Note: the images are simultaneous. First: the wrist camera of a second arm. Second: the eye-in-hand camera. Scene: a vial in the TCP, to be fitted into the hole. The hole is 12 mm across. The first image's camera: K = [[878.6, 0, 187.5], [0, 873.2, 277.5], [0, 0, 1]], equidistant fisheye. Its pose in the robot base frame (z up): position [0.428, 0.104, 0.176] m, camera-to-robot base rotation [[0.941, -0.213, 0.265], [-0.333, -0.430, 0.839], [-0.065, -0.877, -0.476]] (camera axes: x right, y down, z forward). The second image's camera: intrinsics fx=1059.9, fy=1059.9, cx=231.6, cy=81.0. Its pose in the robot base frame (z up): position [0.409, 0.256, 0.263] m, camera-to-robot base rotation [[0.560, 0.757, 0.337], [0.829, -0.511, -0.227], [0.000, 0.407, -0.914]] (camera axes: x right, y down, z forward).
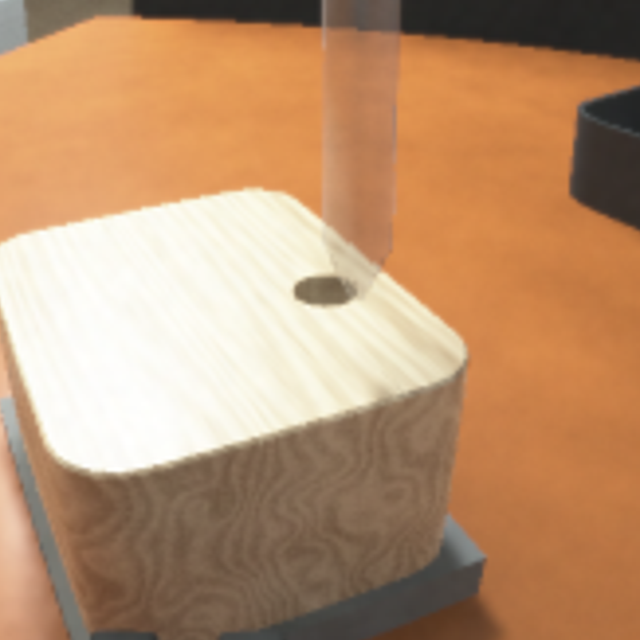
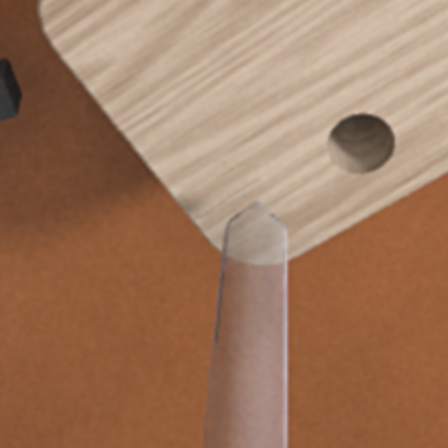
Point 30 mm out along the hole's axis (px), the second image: [383, 236]

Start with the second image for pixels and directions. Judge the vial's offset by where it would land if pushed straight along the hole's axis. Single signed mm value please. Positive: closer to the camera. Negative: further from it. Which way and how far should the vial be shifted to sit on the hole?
4.2

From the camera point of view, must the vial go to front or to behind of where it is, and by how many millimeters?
To front, 4.2 mm
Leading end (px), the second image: [256, 207]
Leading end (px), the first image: [356, 296]
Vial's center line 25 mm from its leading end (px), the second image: [252, 294]
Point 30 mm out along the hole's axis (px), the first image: [325, 134]
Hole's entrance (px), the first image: [325, 290]
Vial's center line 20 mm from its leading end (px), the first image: [359, 181]
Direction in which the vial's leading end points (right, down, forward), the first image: [0.07, 0.85, 0.52]
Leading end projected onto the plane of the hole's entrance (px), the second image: [255, 179]

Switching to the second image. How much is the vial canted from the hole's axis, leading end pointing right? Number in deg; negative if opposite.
3

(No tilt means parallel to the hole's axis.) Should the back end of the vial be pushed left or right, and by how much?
Right, 3°
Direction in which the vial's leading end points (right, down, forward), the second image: [0.05, -0.41, 0.91]
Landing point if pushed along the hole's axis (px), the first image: [354, 348]

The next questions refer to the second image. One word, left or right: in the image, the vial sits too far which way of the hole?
left
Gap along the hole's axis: 9.7 mm
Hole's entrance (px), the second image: [361, 143]

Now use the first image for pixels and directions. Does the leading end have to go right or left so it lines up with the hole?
Left

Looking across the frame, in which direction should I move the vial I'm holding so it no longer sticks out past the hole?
To the left.
